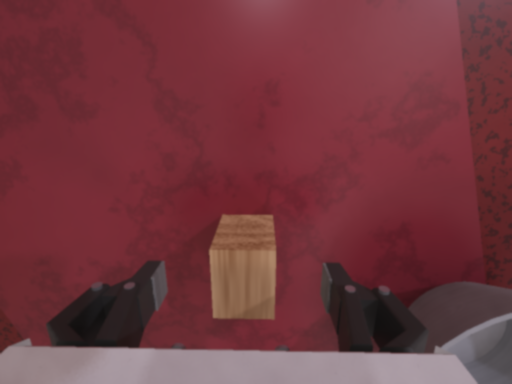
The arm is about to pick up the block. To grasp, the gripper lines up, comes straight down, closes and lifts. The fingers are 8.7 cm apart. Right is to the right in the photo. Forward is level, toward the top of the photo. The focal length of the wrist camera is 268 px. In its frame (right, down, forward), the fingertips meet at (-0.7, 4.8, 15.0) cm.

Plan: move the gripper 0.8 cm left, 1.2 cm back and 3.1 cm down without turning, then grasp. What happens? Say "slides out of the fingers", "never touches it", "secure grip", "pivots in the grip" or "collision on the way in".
secure grip

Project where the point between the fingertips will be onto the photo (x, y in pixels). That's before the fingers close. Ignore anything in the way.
(235, 264)

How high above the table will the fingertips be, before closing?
1.7 cm

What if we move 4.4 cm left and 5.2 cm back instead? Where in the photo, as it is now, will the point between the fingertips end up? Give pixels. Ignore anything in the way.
(174, 348)
